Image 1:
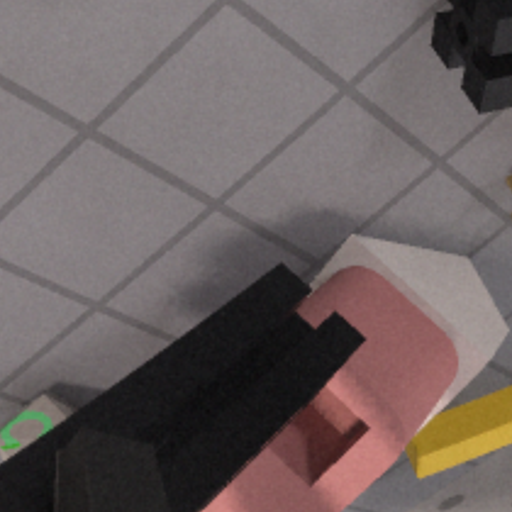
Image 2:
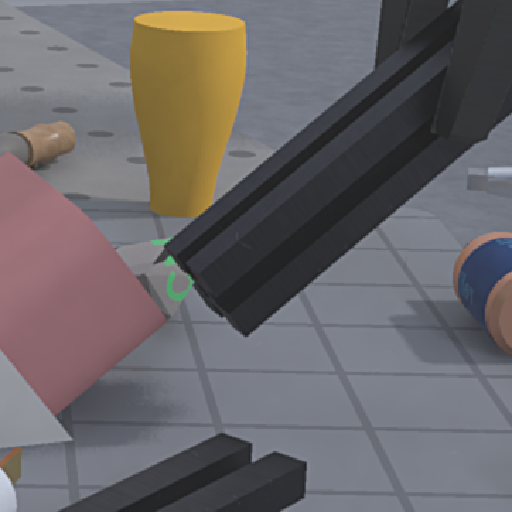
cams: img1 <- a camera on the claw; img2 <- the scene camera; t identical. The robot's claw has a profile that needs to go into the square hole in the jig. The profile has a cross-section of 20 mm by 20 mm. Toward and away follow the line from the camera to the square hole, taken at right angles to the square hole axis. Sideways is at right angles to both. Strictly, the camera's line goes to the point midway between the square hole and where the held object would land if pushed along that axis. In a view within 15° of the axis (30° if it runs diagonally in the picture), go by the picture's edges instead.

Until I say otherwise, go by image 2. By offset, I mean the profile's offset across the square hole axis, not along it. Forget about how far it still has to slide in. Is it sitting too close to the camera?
Yes
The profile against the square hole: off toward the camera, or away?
toward the camera
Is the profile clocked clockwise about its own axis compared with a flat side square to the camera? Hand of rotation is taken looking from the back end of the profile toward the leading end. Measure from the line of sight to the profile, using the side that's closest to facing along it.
No
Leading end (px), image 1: [293, 337]
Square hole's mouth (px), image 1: [301, 423]
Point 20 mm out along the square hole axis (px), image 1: [253, 472]
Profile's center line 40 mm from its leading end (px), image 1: [174, 441]
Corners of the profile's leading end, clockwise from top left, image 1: [281, 261], [366, 338], [304, 408], [224, 335]
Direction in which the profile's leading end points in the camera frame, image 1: [0.61, -0.22, 0.76]
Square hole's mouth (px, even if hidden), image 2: [109, 255]
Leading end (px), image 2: [203, 291]
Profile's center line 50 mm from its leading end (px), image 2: [372, 150]
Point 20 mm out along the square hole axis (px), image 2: [175, 200]
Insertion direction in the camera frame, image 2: [-0.77, 0.63, -0.10]
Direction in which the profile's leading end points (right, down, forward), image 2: [-0.77, 0.63, -0.10]
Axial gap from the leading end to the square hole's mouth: 10 mm
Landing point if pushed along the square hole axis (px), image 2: [169, 319]
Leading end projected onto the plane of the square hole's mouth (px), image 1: [316, 316]
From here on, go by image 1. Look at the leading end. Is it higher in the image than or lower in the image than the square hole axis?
Higher
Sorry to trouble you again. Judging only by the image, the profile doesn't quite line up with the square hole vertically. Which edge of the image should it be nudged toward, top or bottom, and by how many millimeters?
Bottom, 13 mm
